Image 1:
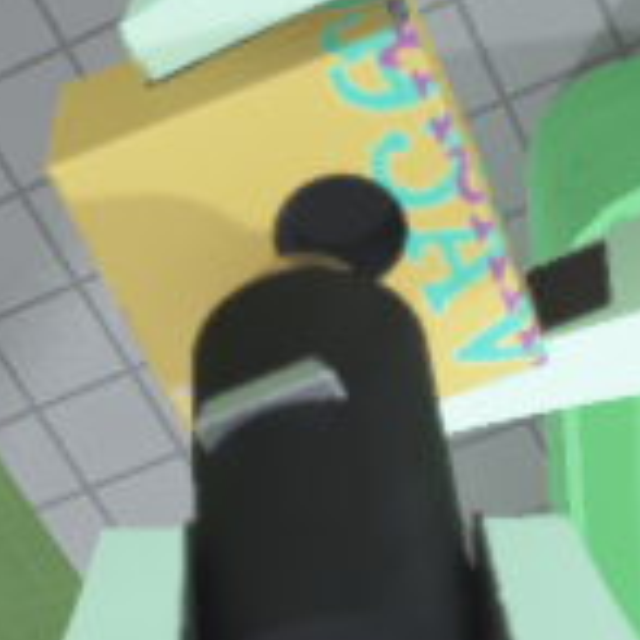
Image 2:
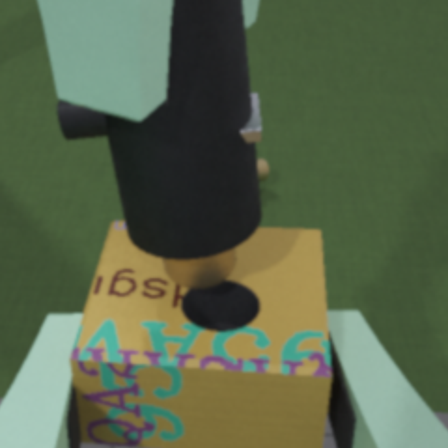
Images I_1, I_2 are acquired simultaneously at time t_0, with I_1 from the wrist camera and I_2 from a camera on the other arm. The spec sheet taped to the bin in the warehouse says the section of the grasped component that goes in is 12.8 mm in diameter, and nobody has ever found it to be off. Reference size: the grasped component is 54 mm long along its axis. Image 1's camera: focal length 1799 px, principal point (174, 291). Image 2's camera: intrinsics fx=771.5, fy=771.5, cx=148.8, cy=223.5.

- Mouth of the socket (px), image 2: (220, 304)
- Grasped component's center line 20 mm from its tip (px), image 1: (316, 429)

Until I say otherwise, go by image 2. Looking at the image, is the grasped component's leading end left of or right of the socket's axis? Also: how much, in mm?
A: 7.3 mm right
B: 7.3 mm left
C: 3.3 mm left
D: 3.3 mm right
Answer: C

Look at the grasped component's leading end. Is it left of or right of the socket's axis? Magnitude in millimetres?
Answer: 3.3 mm left

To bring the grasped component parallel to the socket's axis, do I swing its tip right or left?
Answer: Left

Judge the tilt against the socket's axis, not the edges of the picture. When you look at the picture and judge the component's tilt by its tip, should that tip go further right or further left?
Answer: The tip should go further left.
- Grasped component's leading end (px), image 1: (303, 299)
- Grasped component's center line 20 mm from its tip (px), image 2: (186, 169)
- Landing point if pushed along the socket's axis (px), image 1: (302, 283)
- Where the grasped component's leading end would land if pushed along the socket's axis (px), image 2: (201, 282)
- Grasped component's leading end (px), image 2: (200, 268)
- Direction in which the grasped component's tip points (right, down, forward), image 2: [0.15, 0.83, 0.54]
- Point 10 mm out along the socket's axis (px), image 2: (220, 258)
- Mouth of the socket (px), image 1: (340, 234)
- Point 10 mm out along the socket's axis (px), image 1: (346, 283)
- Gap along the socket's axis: 3.1 mm

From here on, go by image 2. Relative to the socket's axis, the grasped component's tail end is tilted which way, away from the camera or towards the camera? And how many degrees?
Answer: 1.6 degrees away

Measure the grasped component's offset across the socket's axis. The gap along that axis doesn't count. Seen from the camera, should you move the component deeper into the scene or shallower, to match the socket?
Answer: Shallower

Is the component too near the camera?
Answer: No

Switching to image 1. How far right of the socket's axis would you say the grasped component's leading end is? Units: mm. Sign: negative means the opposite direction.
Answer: -4.3

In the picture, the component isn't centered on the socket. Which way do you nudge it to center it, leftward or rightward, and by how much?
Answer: Rightward, 4.3 mm
